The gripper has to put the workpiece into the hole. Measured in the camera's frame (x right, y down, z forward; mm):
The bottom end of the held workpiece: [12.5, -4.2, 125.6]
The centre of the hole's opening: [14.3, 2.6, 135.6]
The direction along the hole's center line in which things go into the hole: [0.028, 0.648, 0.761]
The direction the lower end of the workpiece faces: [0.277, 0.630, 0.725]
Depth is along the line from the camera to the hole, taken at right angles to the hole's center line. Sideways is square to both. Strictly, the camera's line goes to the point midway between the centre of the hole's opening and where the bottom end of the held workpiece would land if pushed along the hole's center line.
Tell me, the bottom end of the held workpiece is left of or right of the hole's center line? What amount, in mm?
1.3 mm left
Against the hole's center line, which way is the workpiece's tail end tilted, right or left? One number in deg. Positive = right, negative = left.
-14.4
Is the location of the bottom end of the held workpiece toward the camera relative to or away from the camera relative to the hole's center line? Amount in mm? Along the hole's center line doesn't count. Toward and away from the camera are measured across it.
1.4 mm toward
